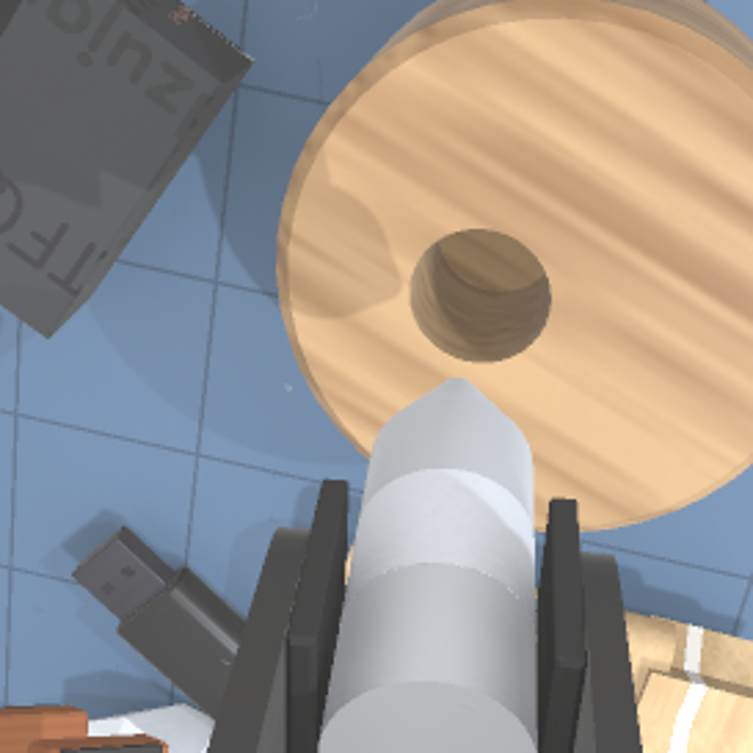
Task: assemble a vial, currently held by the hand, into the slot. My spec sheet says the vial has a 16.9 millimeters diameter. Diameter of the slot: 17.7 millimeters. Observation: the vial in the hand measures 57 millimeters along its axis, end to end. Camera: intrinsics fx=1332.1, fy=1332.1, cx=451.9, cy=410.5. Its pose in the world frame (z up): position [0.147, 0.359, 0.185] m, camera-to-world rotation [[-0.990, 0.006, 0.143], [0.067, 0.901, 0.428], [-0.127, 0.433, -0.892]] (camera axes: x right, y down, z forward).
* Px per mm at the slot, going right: 8.1
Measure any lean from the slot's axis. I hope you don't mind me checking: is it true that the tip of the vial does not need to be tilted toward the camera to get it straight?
Yes
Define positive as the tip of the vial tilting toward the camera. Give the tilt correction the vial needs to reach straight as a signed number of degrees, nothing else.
-3.4
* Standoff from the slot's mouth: 18.5 mm
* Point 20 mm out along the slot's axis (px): (460, 362)
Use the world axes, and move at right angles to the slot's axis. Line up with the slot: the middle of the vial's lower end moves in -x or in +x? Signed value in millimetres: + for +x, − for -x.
-0.8
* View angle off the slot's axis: 21.8°
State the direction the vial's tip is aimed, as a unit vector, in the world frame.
[0.08, -0.09, -0.99]
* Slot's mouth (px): (479, 297)
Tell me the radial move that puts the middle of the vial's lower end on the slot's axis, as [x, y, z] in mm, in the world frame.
[-0.8, -4.6, 0.0]
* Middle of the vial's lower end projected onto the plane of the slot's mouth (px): (475, 331)
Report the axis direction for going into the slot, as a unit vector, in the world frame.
[0.00, 0.00, -1.00]
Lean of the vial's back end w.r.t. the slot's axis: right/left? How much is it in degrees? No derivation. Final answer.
5.8° right
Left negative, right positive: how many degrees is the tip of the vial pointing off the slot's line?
-5.8°
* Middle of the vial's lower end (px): (457, 394)
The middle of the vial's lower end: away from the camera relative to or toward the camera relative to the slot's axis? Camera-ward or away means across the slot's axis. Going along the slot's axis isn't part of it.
Away
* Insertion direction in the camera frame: [0.13, -0.43, 0.89]
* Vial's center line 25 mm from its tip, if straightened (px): (425, 503)
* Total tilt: 6.7°
